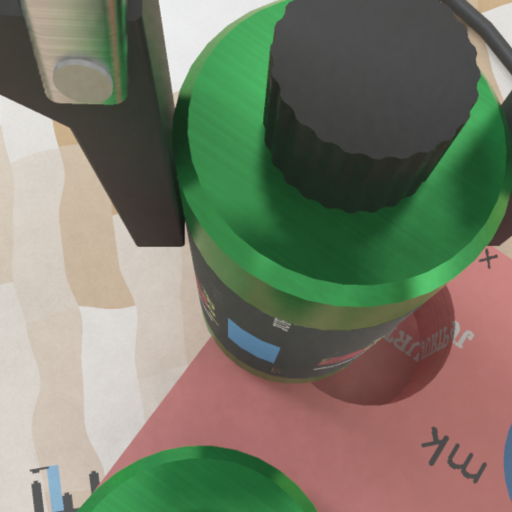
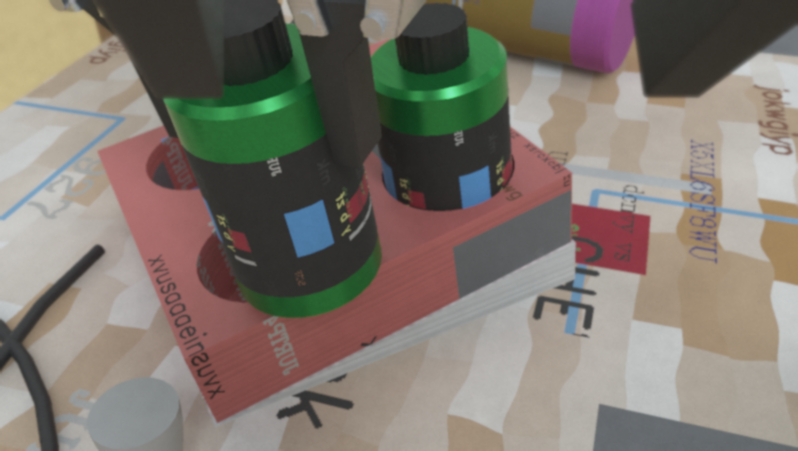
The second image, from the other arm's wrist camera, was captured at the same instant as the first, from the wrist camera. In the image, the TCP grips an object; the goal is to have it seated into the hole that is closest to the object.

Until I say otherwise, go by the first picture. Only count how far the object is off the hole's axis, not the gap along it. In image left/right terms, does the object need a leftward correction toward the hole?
No
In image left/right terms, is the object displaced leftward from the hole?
Yes
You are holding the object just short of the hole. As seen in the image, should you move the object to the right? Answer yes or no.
Yes
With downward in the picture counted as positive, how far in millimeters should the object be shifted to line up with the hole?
+3.6 mm
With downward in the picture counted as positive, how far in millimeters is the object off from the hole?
-3.6 mm
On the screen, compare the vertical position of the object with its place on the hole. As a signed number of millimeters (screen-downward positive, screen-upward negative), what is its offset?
-3.6 mm
